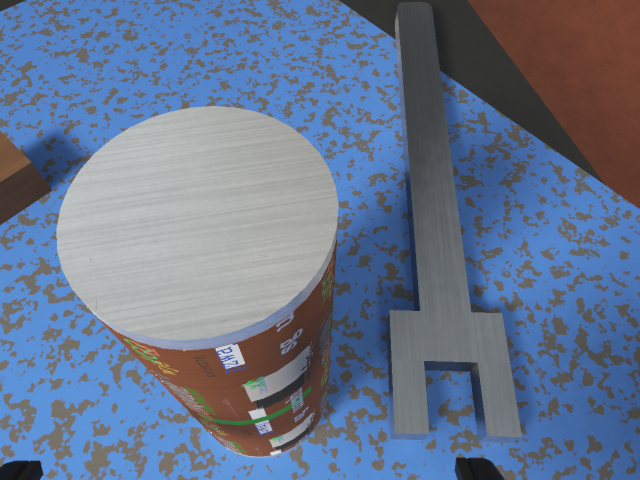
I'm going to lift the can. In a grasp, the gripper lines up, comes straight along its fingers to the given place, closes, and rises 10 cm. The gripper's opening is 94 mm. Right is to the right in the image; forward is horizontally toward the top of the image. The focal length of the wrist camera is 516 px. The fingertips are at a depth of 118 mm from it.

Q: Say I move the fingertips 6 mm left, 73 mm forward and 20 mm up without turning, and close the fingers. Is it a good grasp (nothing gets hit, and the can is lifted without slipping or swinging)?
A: Yes.
